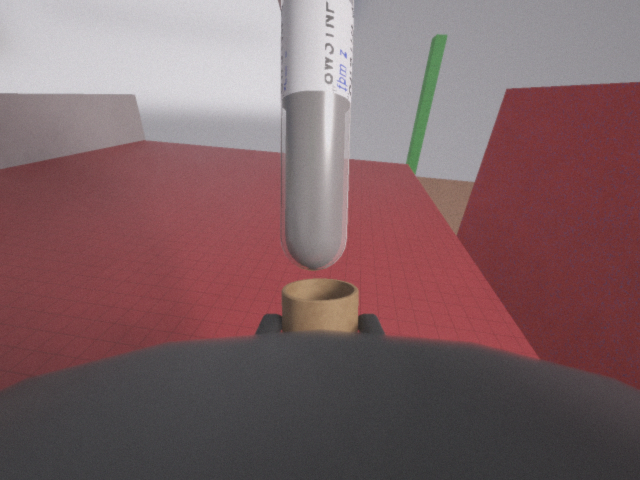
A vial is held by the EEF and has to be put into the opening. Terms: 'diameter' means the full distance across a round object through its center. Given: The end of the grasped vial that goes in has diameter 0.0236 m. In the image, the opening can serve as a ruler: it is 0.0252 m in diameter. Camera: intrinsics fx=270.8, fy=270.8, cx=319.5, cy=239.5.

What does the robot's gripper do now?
Move the vial 2.5 mm to the right and 1.2 mm away from the viewer. Then push it straight in.
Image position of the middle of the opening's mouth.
(320, 288)
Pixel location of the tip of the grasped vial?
(312, 269)
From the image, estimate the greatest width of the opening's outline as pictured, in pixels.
69 px
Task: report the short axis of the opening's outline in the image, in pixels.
21 px
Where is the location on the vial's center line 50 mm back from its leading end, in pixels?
(315, 124)
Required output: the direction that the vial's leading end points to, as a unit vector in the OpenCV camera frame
[-0.02, 0.99, 0.10]
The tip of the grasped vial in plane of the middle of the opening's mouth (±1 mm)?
no
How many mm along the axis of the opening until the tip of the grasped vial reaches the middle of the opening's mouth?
7.4 mm
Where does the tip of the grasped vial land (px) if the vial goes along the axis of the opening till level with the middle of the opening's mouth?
(313, 289)
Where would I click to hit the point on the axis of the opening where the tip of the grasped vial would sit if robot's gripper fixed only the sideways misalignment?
(320, 268)
